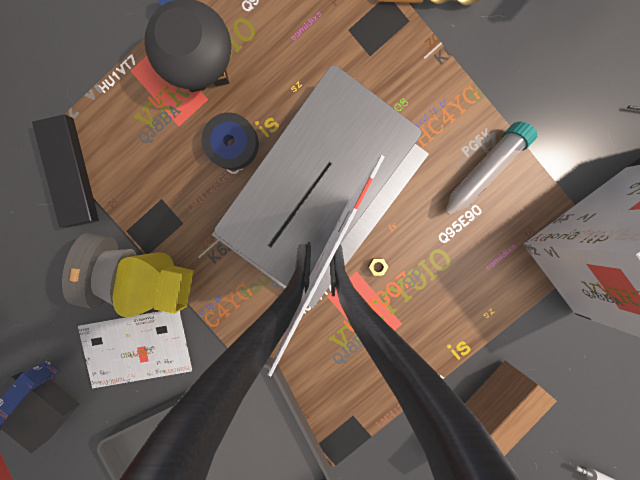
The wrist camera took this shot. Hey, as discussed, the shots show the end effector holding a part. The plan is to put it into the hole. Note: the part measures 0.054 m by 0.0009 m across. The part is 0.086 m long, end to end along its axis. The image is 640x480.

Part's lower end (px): (326, 245)
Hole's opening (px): (299, 204)
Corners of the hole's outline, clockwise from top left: (328, 163), (330, 164), (271, 245), (269, 244)
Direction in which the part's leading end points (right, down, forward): [0.03, -0.04, 1.00]
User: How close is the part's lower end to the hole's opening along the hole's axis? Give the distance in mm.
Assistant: Unclear from nearly end-on: roughly 0 to 3 mm. A side view would help.
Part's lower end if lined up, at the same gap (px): (299, 204)
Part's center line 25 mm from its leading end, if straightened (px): (327, 249)
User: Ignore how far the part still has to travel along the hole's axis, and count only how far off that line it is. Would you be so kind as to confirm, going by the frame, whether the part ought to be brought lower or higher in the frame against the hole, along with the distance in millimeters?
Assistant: Higher, 21.3 mm
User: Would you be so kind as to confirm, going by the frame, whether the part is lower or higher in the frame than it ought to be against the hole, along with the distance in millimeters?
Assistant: Lower, 21.3 mm
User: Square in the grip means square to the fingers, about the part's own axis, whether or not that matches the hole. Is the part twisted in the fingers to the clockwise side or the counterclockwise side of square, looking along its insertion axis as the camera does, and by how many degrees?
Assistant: the clockwise side, 27.1 degrees
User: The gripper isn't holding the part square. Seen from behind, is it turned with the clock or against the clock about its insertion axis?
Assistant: It's turned with the clock.
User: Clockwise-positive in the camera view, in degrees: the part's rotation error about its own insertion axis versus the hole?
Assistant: -9.3°
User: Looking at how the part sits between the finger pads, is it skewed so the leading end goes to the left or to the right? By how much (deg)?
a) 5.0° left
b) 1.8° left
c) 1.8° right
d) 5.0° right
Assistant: c
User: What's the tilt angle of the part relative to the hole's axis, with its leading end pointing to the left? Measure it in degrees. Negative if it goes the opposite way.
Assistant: -0.9
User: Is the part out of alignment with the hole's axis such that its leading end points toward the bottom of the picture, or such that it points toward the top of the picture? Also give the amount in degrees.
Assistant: 0.8° down
